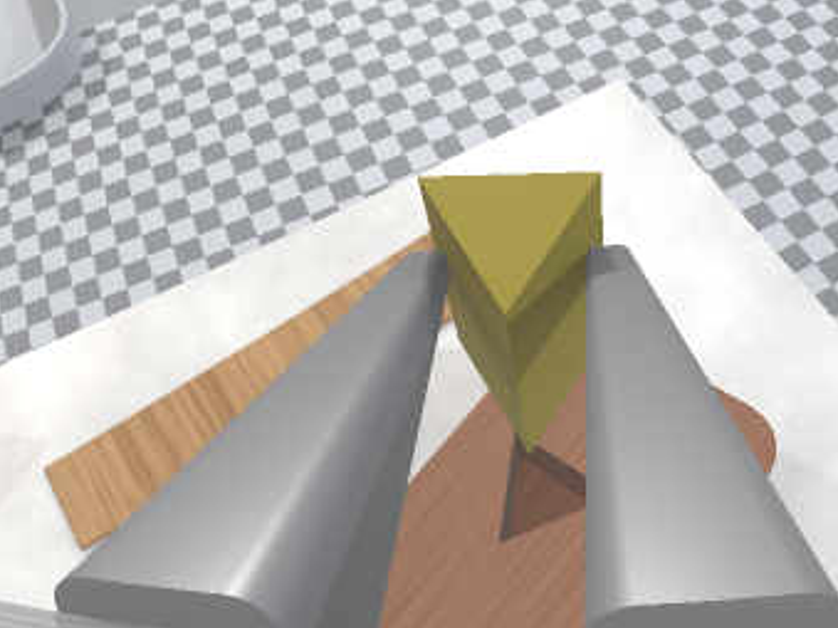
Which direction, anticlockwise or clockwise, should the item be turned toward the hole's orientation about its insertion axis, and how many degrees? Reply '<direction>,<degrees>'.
clockwise,36
